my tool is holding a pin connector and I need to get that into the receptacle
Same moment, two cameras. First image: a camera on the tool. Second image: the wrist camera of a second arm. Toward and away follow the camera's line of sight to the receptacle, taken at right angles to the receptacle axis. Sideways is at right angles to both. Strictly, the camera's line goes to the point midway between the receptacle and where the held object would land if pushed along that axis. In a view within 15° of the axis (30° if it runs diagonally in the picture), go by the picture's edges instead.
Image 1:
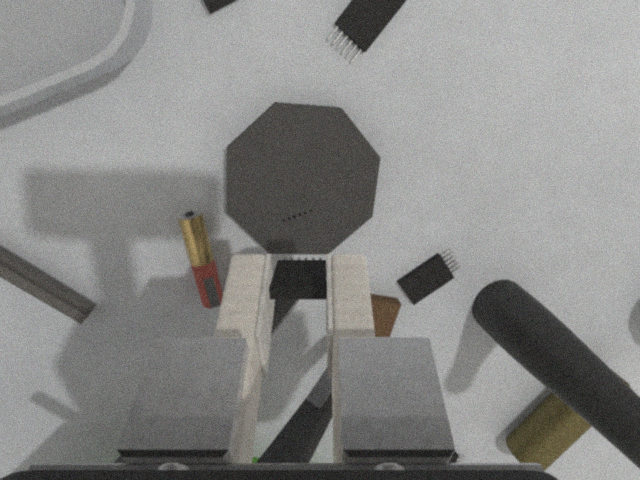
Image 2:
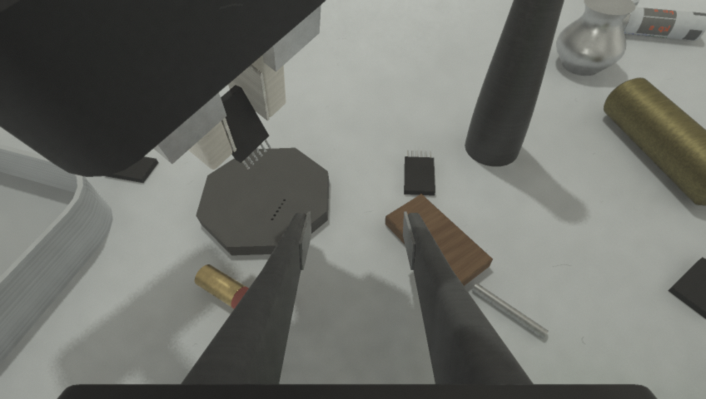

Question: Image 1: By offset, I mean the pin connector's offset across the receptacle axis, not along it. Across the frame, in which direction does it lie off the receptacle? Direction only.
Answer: left

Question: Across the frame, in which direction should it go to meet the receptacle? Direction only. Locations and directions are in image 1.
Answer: right

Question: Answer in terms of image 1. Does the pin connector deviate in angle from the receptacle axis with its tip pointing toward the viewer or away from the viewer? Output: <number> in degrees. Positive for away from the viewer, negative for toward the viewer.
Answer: 8.8

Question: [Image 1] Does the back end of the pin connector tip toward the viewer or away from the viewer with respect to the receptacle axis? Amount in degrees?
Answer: 8.8 degrees toward

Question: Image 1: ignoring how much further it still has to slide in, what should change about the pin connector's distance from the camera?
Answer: make it closer

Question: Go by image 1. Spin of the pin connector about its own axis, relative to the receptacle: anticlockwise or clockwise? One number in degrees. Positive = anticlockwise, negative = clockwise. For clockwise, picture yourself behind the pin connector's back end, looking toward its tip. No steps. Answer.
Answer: -18.2

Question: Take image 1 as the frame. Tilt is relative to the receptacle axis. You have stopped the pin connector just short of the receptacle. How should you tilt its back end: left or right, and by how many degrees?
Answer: Right, 7.3°

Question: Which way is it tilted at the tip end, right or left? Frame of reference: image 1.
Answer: right
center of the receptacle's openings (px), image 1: (297, 215)
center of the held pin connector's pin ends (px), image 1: (302, 258)
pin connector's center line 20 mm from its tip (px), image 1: (300, 279)
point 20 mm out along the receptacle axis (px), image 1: (303, 231)
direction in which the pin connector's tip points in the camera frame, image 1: [0.00, -0.27, 0.96]
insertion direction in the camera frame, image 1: [-0.17, -0.37, 0.91]
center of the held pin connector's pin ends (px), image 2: (259, 158)
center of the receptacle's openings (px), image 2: (278, 209)
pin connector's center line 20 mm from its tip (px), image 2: (236, 123)
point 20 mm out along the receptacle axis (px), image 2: (270, 183)
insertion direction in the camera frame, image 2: [0.03, 0.62, 0.79]
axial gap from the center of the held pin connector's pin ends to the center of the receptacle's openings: 40.3 mm
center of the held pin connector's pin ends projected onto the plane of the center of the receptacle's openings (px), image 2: (277, 215)
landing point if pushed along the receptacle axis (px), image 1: (290, 221)
